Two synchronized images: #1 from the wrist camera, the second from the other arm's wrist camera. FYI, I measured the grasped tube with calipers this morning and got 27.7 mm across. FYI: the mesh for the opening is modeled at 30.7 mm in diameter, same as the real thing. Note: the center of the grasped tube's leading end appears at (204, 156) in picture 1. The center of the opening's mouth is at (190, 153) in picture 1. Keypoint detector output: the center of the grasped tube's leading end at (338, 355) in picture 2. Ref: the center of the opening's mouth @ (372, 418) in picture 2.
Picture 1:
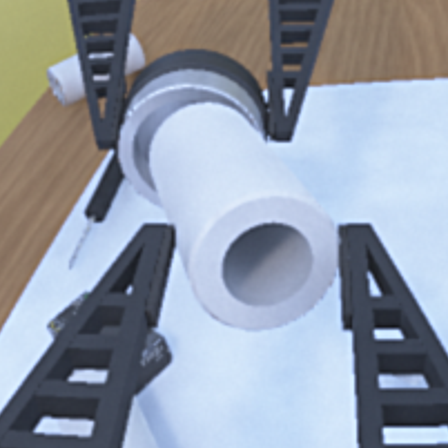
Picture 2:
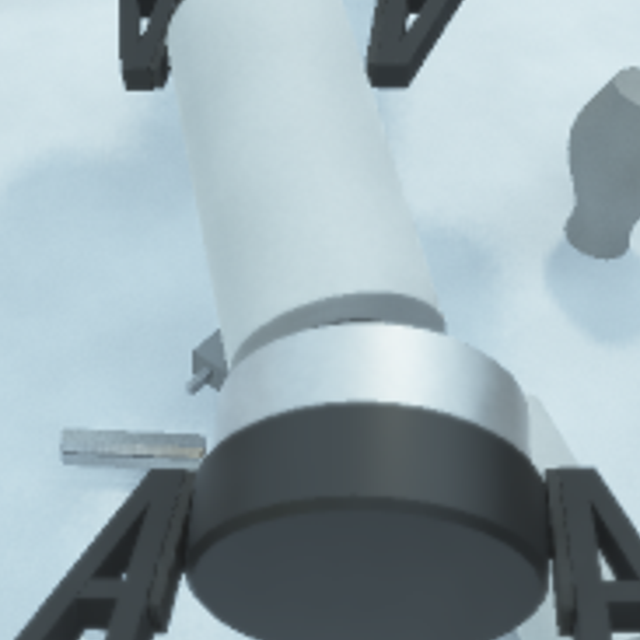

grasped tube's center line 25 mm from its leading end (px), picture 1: (225, 193)
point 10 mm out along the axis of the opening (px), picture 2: (375, 354)
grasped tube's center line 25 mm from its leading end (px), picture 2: (299, 200)
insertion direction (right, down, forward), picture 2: [-0.03, 0.88, -0.47]
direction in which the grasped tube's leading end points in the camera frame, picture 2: [0.23, 0.92, -0.33]
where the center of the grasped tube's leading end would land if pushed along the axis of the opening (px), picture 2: (335, 405)
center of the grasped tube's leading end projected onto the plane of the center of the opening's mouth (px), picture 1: (206, 142)

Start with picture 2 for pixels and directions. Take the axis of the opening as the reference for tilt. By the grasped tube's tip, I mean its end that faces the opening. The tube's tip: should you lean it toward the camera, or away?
toward

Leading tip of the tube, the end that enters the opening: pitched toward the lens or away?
Away

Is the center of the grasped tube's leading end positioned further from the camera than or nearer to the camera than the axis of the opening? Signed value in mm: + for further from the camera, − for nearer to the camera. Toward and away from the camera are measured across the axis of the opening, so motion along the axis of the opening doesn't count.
-2.5

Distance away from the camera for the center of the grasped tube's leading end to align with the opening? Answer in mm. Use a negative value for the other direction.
2.5

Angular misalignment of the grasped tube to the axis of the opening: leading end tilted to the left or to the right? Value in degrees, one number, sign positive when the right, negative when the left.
15

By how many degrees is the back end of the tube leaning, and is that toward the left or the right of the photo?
15°, toward the left.

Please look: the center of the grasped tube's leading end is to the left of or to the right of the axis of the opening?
left

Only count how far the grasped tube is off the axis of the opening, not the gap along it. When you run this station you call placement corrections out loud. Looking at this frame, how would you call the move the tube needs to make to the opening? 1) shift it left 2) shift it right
2
